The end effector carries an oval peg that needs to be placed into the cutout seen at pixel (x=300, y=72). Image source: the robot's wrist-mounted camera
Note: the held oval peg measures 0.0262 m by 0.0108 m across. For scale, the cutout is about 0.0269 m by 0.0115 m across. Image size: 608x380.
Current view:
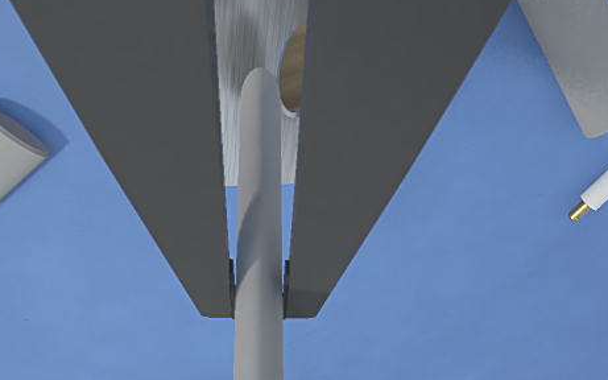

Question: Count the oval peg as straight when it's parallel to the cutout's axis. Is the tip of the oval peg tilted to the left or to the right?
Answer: The tip is tilted to the right.
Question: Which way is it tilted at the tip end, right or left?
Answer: right
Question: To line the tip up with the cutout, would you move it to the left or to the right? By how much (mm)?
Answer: 13.0 mm right
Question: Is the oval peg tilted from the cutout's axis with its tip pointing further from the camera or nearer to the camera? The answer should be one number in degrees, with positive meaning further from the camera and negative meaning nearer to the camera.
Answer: -9
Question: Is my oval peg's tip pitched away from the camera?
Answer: No.
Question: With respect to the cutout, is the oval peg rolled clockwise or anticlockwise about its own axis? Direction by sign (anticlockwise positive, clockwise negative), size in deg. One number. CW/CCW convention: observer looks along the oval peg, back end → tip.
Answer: 6
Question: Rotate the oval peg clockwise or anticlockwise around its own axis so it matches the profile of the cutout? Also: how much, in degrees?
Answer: 6° clockwise
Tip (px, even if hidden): x=260, y=102
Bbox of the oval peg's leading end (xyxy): [244, 68, 276, 132]
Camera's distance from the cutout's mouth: 20.1 cm
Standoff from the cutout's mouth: 9.7 mm
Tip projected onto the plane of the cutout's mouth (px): x=253, y=82
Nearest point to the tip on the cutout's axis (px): x=308, y=92
